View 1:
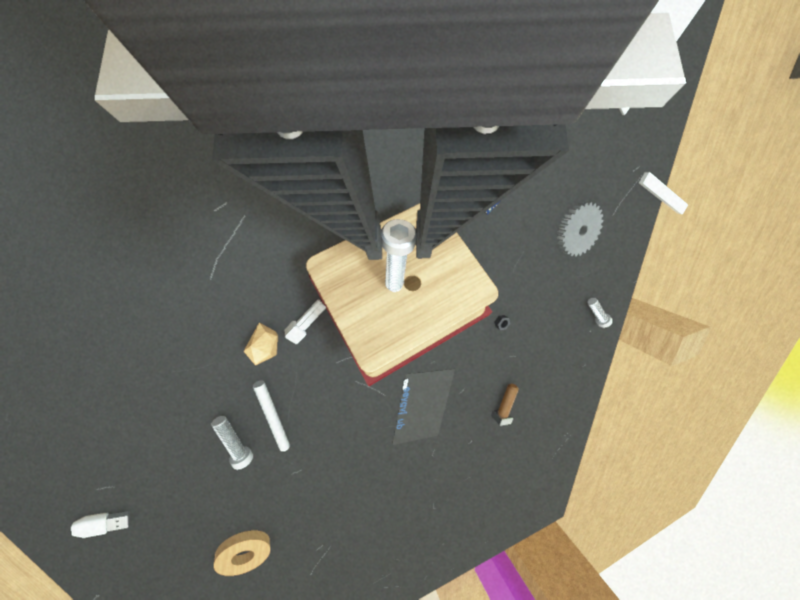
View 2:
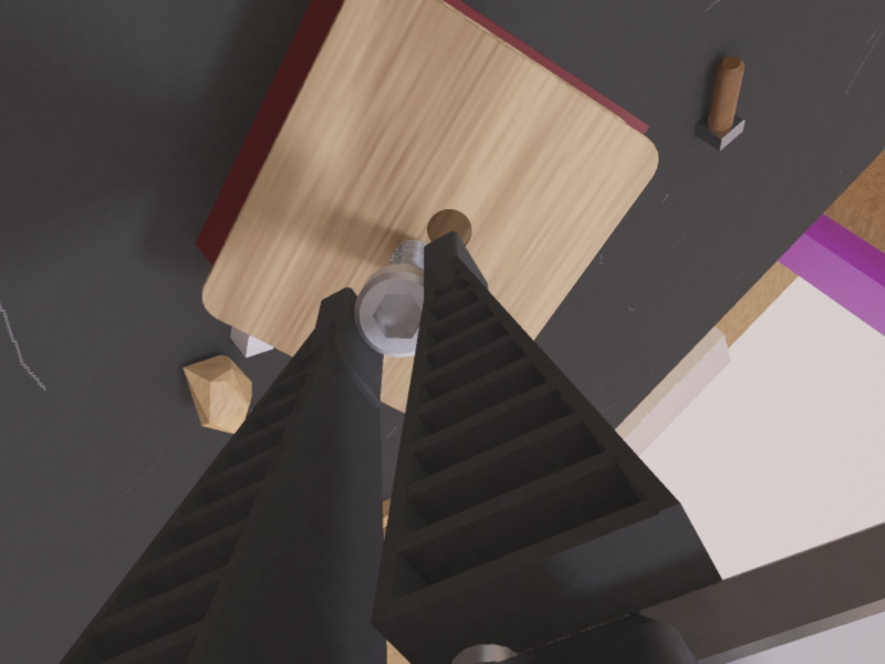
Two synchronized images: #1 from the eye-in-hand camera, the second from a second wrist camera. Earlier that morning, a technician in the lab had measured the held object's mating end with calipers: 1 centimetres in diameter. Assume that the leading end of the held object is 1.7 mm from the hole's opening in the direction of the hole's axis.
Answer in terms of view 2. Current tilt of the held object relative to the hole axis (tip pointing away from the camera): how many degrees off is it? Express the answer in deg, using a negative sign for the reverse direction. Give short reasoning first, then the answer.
If it were straight, the held object would be seen about 20° from end-on
It's seen about 13° from end-on
Its tail end leans 20 - 13 = 7° nearer to the camera, so its tip points further from the camera
Answer: 7
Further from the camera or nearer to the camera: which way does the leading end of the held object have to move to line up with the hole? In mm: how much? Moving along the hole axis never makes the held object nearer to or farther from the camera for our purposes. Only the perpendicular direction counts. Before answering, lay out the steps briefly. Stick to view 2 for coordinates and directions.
View 2: tip at (413, 260), hole at (449, 231)
View 1: tip at (394, 284), hole at (412, 282)
Let g be the gap along the axis, d the offset away from view 2's camera, and s the offset to the right in view 2
s ≈ -8.0 mm
In view 2 it looks 6.3 mm out along the axis: 0.3 g + 0.95 d + 0.07 s = 6.3
In view 1 it looks -2.3 mm out along the axis: 0.38 g - 0.86 d - 0.35 s = -2.3
Solving: g = 1.7 mm, d = 6.7 mm
Answer: 6.7 mm nearer
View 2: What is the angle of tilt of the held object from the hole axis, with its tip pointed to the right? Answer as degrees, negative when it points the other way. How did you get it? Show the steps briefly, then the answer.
Tip at (413, 260)
30 mm back along its center line: (404, 293)
If it were straight, that would be at (408, 313)
The difference has a component of 4.2 px to the left
At about 5.2 px/mm, that's 4.2 / 5.2 = 0.8 mm
Its tail end leans asin(0.8 / 30) = 2° that way, so its tip points to the right
Answer: 2
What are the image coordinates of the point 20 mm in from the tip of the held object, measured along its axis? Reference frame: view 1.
(396, 264)
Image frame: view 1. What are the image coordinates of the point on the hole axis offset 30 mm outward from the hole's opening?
(415, 259)
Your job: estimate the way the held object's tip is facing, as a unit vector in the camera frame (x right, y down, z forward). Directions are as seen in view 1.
[-0.07, 0.42, 0.90]
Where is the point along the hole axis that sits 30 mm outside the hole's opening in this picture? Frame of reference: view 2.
(451, 279)
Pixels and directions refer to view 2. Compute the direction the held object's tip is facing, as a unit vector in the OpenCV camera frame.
[0.02, -0.30, 0.95]
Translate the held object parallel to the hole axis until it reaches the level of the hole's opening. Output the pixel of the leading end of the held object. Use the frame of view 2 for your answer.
(413, 257)
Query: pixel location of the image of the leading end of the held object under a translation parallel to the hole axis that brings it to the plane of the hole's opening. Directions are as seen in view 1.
(394, 285)
